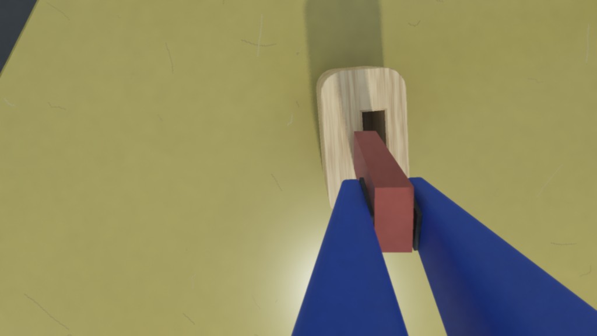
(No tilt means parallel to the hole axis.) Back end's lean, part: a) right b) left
b
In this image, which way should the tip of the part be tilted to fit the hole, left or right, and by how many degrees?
Left, 4 degrees
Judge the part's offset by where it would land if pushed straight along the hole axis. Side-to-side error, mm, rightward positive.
-4.0 mm
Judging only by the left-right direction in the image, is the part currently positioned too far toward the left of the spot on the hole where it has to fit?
Yes
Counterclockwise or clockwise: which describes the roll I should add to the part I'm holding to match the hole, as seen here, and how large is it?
Counterclockwise, 3°.
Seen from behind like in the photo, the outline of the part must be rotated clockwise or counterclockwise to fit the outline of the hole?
counterclockwise
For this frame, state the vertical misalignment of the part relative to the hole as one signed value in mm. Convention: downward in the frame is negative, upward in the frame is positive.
-8.0 mm
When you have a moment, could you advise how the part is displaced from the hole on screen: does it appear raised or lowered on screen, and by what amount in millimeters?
Lowered, 8.0 mm
